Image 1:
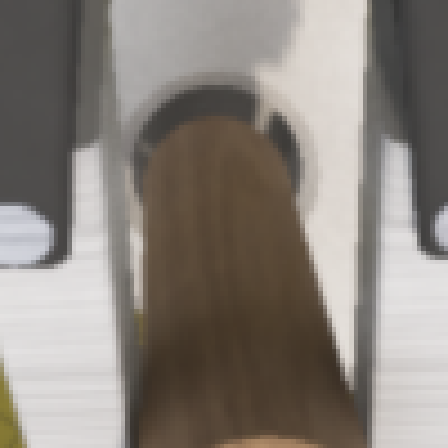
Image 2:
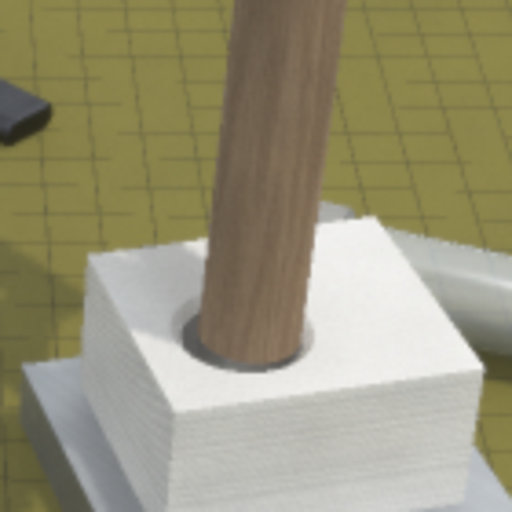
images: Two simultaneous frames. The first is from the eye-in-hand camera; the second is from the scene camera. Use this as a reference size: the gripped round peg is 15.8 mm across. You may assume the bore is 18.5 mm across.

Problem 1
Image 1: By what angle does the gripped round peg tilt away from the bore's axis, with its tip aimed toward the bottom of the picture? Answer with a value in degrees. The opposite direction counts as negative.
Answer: 0.1
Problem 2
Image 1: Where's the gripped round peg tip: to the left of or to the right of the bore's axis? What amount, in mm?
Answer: 0.1 mm left
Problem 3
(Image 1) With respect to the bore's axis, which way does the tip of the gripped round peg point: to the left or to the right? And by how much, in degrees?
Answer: 1.5 degrees left
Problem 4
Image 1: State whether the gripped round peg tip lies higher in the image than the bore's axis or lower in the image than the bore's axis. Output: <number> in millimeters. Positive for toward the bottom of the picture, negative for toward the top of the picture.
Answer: 1.7
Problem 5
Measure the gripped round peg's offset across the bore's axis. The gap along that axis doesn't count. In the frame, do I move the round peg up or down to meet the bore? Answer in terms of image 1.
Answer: up
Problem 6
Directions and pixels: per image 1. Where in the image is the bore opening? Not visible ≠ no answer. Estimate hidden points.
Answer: (217, 174)
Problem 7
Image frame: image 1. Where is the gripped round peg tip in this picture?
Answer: (216, 190)
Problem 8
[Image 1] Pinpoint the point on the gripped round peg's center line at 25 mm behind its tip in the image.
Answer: (224, 250)
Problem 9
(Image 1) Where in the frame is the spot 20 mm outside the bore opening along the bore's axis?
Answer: (218, 220)
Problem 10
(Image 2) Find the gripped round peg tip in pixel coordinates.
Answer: (249, 334)
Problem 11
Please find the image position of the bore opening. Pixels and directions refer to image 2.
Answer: (242, 330)
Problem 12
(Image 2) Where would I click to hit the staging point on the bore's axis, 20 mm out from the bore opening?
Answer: (252, 223)
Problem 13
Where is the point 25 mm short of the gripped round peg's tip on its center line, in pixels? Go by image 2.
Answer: (266, 197)
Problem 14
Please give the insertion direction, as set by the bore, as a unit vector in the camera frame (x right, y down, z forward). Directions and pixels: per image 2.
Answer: [0.03, 0.83, 0.55]
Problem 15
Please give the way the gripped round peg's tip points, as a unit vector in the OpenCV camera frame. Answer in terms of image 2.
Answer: [0.01, 0.84, 0.54]
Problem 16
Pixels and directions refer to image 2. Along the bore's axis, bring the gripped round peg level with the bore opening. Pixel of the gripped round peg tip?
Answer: (249, 335)
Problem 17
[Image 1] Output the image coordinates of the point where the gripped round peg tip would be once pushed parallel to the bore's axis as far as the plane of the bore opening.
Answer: (216, 189)
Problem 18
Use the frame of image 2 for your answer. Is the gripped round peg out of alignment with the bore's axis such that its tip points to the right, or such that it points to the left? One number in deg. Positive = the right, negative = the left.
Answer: -0.9
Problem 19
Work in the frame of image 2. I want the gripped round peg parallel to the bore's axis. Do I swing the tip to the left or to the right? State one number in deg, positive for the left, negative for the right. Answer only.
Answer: -0.9
